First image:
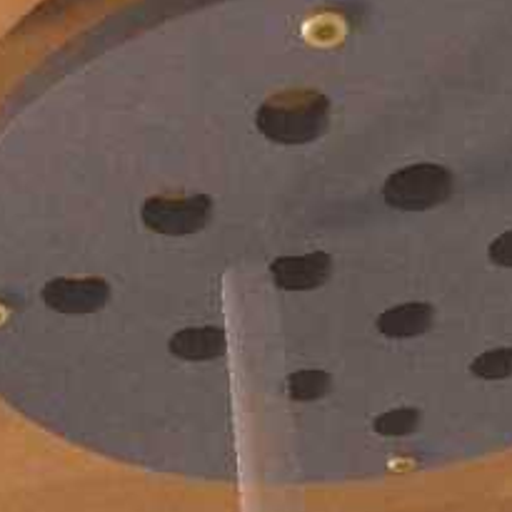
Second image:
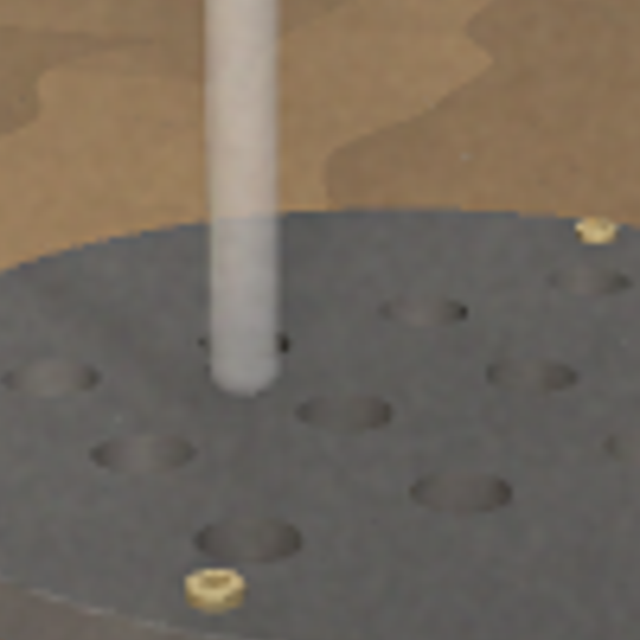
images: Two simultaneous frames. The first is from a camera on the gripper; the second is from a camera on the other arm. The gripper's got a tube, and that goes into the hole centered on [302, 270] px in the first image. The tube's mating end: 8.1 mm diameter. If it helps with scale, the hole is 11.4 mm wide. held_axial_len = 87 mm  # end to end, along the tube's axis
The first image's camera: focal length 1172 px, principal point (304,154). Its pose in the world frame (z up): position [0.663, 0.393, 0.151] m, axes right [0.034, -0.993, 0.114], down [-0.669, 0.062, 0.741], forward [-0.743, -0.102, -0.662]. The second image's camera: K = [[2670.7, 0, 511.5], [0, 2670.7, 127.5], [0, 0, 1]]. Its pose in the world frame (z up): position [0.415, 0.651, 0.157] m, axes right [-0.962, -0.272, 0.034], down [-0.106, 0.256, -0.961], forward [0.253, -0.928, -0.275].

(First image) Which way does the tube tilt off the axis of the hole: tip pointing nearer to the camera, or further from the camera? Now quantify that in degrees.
further, 1°

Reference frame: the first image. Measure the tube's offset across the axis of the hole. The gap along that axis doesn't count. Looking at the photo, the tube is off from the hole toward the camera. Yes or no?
Yes

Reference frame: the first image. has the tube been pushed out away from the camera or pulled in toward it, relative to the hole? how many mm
pulled in toward the camera, 9.8 mm

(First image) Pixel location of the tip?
(246,264)

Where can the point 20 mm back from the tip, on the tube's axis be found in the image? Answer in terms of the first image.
(258,374)

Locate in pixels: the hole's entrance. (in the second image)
(345,412)

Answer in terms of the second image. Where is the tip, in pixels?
(244,394)

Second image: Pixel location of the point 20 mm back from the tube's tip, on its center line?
(243,227)

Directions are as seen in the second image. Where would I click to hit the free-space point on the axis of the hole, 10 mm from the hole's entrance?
(347,332)

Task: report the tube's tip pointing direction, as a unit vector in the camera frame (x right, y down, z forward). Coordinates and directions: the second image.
[-0.02, 0.96, 0.27]

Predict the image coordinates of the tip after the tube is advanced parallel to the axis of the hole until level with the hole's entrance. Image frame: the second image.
(244,431)

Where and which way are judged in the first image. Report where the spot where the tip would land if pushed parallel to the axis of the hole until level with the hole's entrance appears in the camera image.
(243,241)

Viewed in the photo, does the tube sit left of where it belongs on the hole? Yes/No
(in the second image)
Yes
